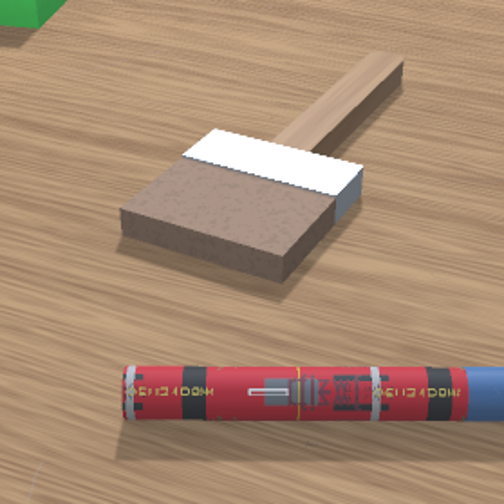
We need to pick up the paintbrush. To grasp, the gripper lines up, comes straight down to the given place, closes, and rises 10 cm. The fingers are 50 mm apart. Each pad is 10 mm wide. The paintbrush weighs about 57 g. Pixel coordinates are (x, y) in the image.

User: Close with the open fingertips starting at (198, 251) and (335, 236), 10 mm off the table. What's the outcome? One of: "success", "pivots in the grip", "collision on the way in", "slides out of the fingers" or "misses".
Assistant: slides out of the fingers
